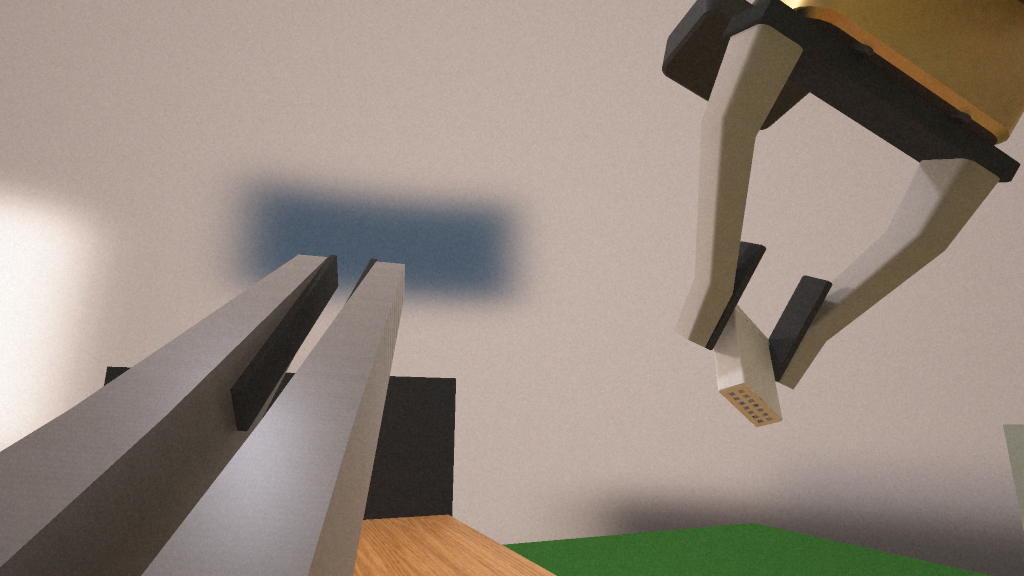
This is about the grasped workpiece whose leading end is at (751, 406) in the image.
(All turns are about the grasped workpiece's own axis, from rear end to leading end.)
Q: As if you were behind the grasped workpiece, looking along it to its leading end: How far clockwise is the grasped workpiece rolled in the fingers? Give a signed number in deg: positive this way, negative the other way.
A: -20

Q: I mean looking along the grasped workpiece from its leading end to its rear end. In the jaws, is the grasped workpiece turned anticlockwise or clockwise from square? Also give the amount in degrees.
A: clockwise, 20 degrees
